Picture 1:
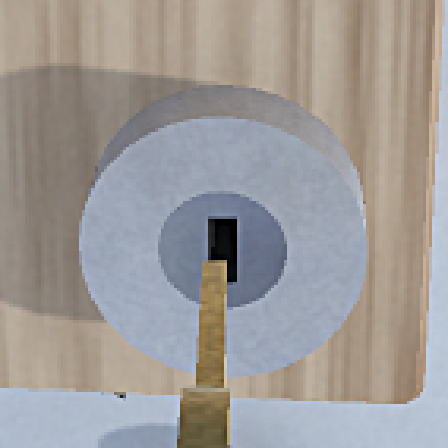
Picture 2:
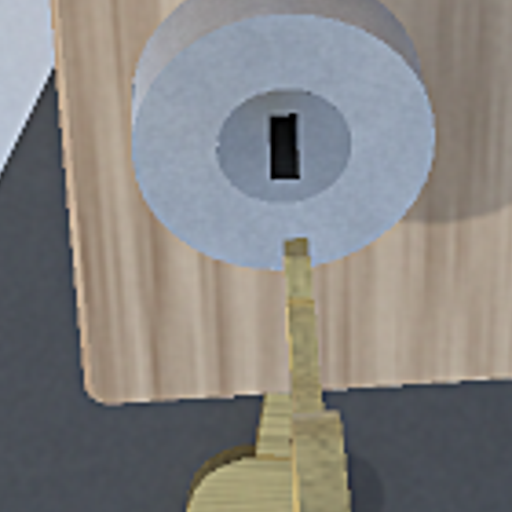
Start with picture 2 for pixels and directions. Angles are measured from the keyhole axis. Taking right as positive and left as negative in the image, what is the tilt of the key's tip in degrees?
2°
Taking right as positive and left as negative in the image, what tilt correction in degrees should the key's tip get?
-2°
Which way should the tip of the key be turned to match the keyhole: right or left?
Left
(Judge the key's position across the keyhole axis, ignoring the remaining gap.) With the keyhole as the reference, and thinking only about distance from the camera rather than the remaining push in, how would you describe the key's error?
Further from the camera than the target
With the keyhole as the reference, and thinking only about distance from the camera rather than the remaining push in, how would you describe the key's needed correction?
Closer to the camera
